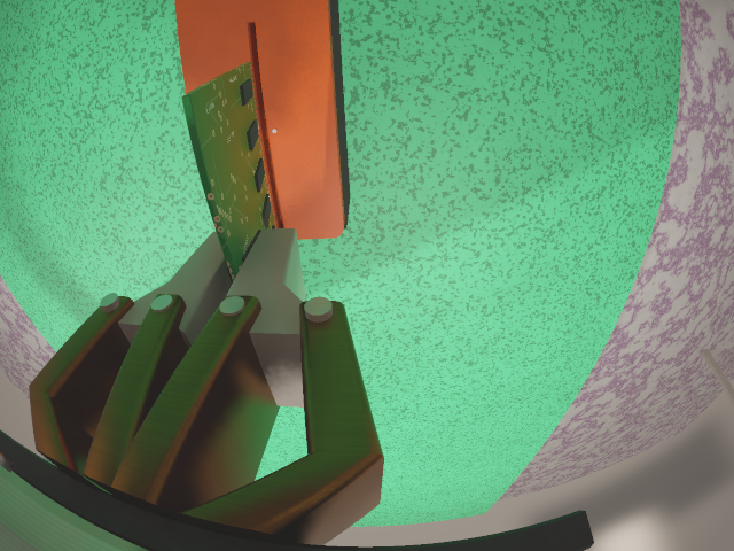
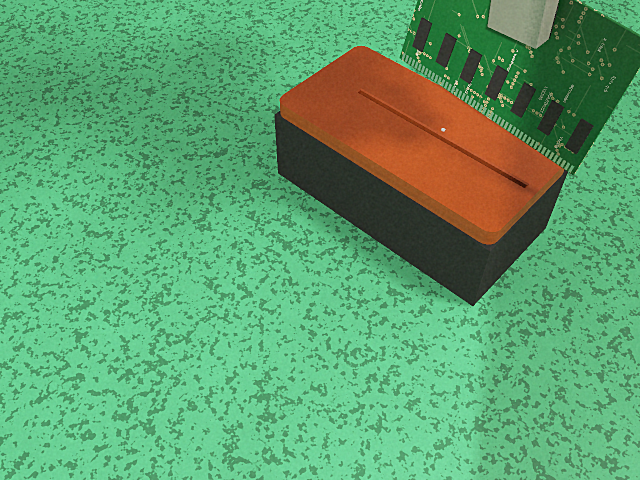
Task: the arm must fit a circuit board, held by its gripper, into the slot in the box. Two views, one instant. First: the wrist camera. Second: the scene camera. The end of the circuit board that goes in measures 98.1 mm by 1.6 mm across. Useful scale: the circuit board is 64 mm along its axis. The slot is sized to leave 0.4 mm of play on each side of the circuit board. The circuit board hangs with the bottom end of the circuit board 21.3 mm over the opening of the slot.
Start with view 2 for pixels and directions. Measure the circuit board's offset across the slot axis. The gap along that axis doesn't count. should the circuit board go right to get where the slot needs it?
no

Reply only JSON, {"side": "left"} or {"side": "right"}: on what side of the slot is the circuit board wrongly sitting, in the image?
{"side": "right"}

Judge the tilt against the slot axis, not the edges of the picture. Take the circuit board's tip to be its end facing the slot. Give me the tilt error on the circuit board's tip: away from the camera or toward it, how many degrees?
Toward the camera, 6°

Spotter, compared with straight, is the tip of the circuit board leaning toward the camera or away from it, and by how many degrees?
Toward the camera, 6°

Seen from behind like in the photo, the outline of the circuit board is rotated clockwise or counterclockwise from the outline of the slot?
clockwise

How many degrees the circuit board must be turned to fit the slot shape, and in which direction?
2° counterclockwise

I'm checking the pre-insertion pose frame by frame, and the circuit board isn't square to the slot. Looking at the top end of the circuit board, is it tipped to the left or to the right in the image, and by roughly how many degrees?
To the right, about 9°

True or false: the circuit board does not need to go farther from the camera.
False

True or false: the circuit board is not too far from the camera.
True
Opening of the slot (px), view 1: (264, 132)
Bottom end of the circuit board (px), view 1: (267, 186)
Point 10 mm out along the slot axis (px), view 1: (257, 137)
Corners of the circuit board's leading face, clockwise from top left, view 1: (247, 69), (252, 68), (286, 274), (283, 274)
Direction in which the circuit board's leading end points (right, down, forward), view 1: [-0.17, -0.65, 0.74]
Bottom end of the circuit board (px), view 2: (482, 112)
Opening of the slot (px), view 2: (437, 134)
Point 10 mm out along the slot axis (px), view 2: (440, 119)
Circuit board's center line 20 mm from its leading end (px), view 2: (498, 76)
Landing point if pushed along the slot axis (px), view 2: (473, 147)
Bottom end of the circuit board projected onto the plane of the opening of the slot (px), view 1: (279, 169)
